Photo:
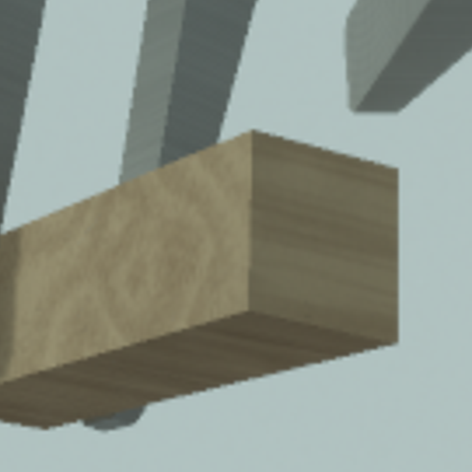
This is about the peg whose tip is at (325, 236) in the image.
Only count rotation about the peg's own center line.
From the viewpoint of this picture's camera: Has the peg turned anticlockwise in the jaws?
Yes

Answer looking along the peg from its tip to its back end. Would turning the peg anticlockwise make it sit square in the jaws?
No

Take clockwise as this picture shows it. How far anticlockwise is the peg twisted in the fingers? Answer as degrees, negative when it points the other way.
7.1

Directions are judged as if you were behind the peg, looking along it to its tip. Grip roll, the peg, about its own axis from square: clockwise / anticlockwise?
Clockwise
